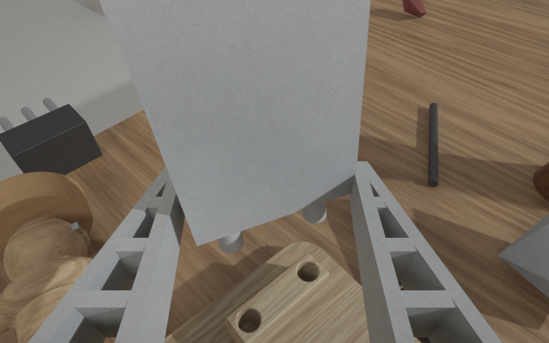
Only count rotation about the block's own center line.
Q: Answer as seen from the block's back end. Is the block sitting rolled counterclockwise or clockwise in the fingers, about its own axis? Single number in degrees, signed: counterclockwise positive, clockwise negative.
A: 20

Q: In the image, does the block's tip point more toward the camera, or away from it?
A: Away
